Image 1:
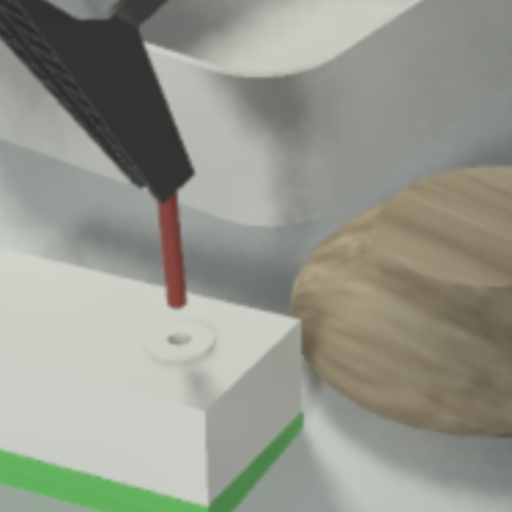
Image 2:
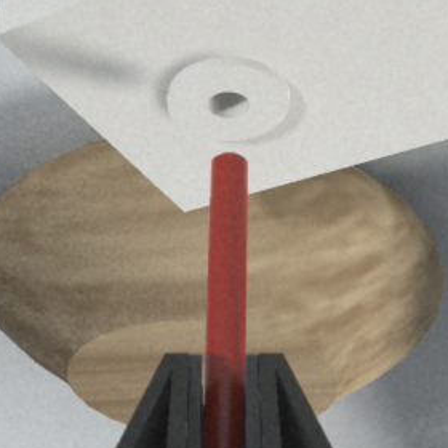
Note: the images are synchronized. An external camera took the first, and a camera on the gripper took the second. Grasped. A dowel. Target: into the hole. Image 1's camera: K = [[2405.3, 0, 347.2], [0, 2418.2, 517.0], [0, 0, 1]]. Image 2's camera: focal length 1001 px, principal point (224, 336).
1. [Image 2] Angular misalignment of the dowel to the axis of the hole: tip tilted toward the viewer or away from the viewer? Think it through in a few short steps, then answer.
If it were straight, the dowel would be seen about 56° from end-on
It's seen about 52° from end-on
Its rear end leans 56 - 52 = 4° toward the viewer, so its tip points away from the viewer
So: Away
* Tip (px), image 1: (177, 305)
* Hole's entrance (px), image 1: (179, 339)
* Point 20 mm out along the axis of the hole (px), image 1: (175, 254)
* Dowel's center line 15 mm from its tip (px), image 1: (171, 243)
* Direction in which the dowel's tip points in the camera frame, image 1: [0.04, 0.81, 0.59]
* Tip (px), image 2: (229, 159)
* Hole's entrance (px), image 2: (228, 105)
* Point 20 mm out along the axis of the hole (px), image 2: (227, 248)
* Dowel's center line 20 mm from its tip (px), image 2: (226, 305)
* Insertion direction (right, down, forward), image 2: [0.01, -0.91, 0.41]
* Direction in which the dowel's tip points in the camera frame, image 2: [0.02, -0.89, 0.46]
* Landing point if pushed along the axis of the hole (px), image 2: (229, 105)
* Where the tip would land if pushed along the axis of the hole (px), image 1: (178, 338)
